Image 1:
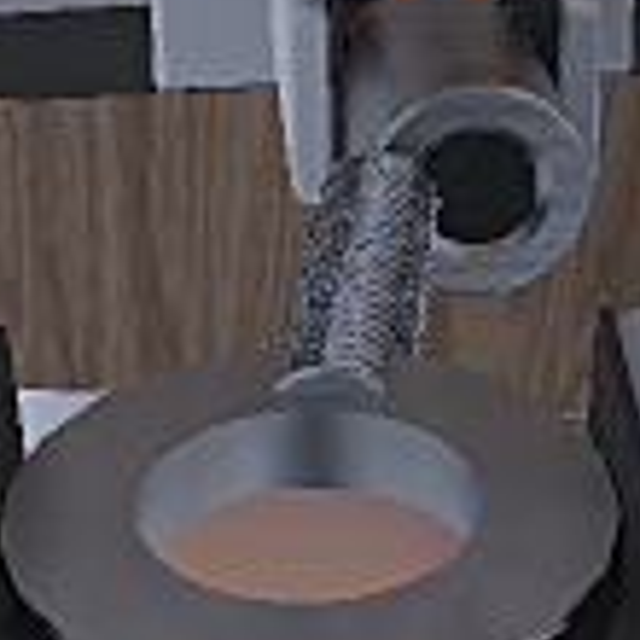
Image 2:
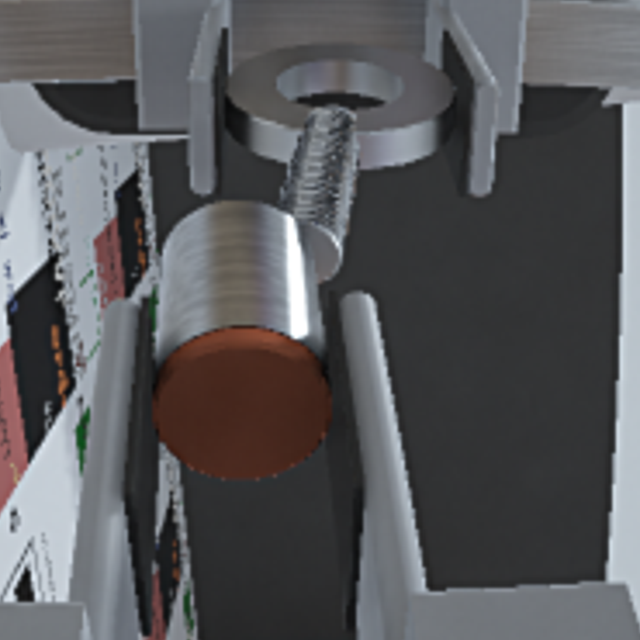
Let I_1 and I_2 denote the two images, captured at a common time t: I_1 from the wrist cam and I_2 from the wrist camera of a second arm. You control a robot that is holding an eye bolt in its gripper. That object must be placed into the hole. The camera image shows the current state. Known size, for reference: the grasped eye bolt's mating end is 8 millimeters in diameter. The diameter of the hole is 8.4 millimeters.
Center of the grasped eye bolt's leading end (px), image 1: [379, 201]
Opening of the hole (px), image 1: [479, 193]
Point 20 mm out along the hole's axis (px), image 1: [528, 333]
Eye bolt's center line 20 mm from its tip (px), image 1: [349, 347]
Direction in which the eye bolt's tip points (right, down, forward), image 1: [0.09, -0.56, 0.82]
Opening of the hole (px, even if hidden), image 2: [237, 264]
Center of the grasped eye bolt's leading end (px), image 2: [303, 255]
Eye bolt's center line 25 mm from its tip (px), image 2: [328, 148]
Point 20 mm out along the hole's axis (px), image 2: [234, 172]
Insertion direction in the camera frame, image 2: [0.03, 0.64, -0.76]
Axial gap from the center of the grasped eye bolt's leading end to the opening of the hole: 1.0 mm
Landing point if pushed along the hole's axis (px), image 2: [304, 260]
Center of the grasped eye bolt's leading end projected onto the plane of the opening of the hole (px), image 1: [378, 195]
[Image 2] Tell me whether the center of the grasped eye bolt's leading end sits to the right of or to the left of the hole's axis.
Right
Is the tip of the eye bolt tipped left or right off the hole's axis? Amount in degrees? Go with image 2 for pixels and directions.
11 degrees left
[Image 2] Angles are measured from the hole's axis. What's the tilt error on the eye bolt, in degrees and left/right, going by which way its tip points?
11° left
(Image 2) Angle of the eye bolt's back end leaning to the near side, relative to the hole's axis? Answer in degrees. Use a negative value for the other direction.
-1
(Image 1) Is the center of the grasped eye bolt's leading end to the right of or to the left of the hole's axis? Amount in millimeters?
6.5 mm left
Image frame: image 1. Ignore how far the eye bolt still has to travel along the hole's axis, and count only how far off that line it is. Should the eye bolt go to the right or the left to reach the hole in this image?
The right
